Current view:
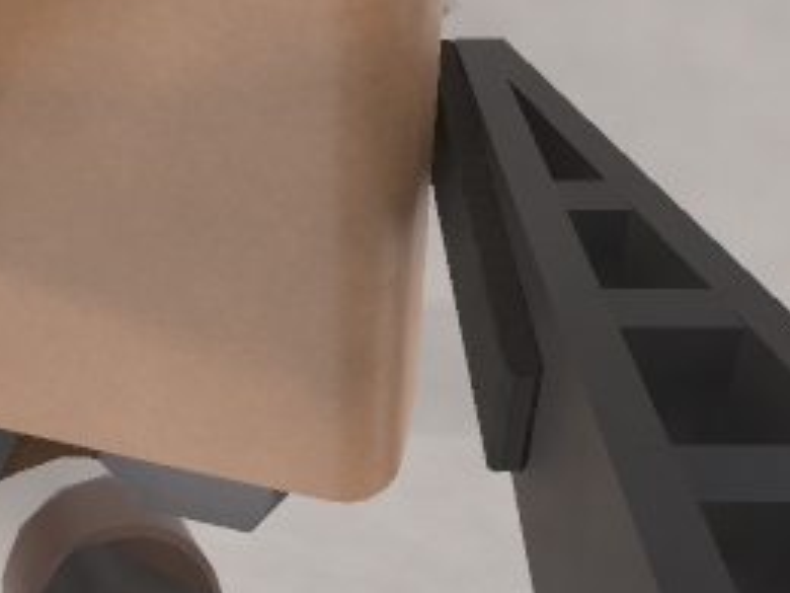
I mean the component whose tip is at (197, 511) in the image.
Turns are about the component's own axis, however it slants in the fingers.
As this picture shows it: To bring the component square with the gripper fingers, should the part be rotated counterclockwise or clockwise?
Counterclockwise
